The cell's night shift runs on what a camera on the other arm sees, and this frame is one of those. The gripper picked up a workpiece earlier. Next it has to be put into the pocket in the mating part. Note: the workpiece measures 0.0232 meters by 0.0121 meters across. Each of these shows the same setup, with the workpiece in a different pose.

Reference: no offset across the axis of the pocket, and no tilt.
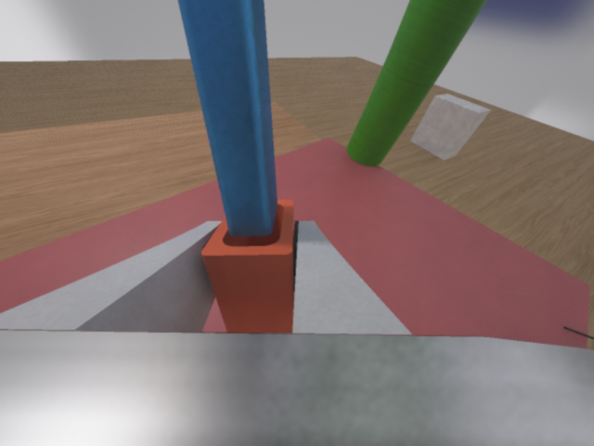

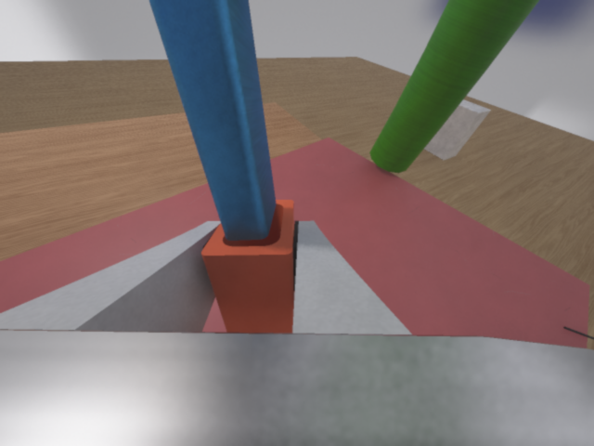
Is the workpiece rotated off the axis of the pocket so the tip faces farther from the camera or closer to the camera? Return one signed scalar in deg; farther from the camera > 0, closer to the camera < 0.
+2

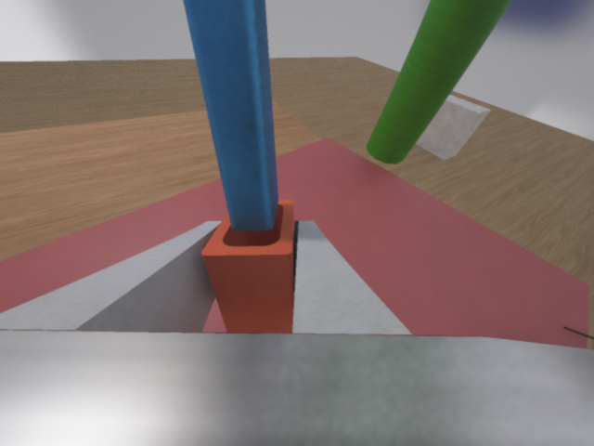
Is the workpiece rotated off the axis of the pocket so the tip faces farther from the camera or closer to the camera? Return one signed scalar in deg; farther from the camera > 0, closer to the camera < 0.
0

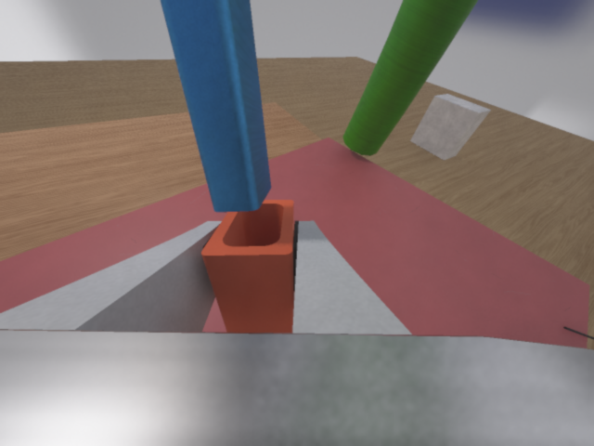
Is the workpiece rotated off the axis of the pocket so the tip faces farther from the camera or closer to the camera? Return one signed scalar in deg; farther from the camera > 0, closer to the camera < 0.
-5

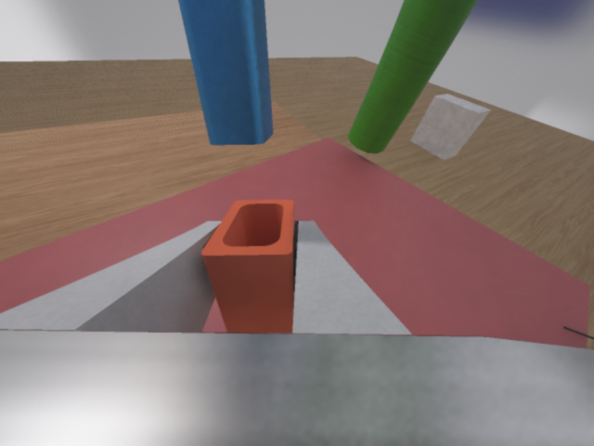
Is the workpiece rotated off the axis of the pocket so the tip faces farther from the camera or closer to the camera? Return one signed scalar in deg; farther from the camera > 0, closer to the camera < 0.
0

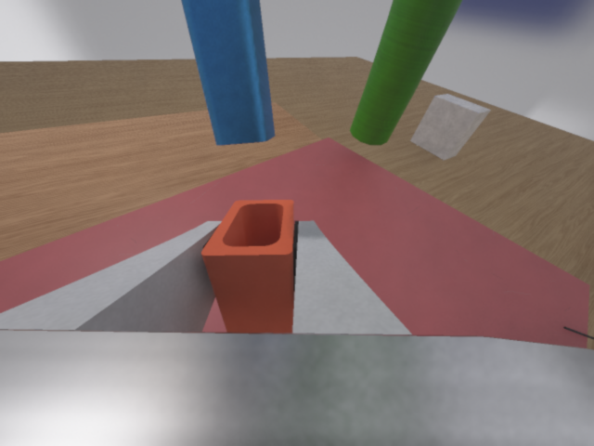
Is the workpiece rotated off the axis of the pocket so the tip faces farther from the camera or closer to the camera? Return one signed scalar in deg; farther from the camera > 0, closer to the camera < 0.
-4

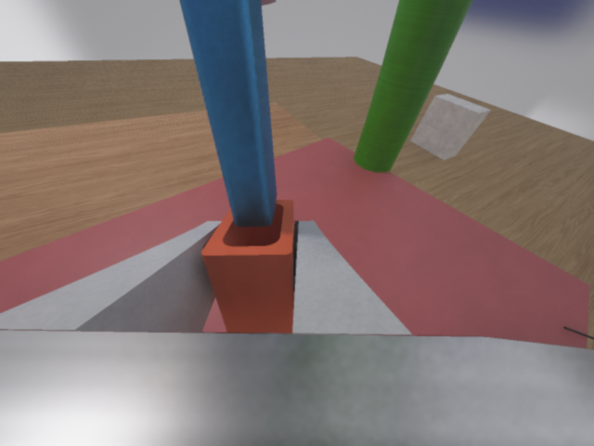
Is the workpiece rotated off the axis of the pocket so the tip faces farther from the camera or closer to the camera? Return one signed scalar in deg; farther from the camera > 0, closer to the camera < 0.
+5

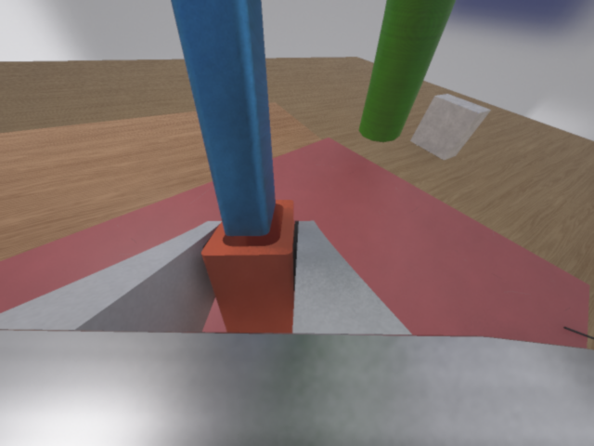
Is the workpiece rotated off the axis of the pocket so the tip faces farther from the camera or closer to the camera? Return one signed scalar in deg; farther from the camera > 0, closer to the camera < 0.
0
